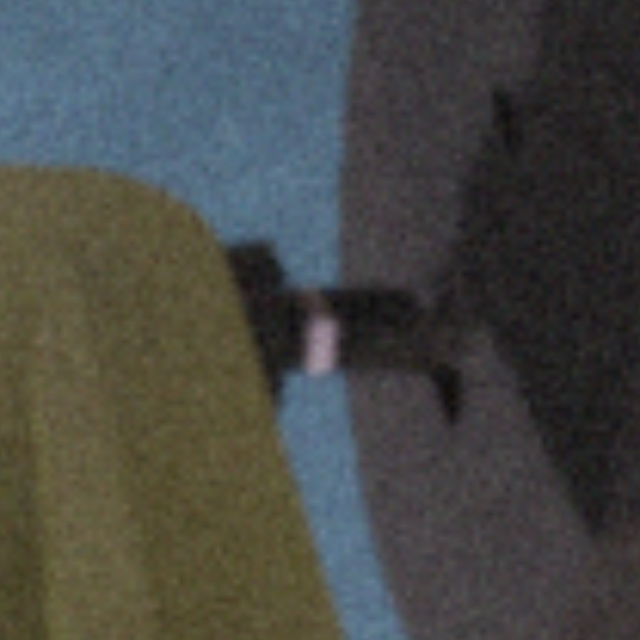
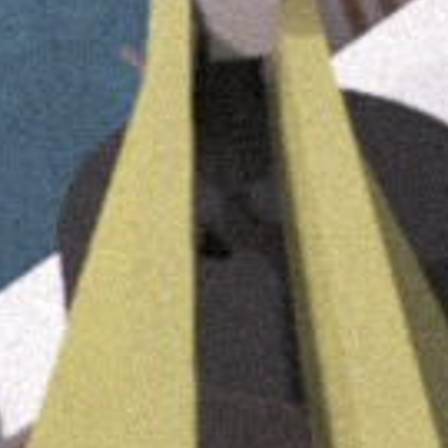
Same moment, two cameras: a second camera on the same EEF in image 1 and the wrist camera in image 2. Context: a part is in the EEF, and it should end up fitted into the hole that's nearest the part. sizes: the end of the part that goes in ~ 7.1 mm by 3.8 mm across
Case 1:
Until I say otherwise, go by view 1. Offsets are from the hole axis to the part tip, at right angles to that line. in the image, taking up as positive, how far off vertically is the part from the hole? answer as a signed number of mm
+3.5 mm
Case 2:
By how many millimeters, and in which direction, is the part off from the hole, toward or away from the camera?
1.9 mm away from the camera
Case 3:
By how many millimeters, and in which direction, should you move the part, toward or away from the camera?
1.9 mm toward the camera
